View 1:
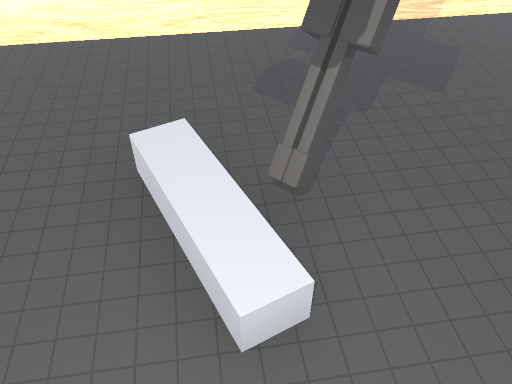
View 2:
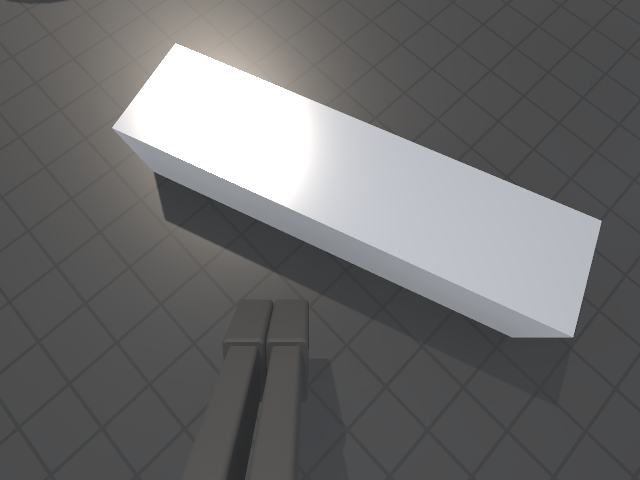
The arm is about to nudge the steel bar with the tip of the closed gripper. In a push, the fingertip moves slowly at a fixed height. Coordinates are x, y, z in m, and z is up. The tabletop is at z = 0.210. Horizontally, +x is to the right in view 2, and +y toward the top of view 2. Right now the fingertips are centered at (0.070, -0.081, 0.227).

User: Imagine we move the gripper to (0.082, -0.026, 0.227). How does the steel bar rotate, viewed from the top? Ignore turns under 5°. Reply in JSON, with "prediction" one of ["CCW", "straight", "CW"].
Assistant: {"prediction": "CW"}
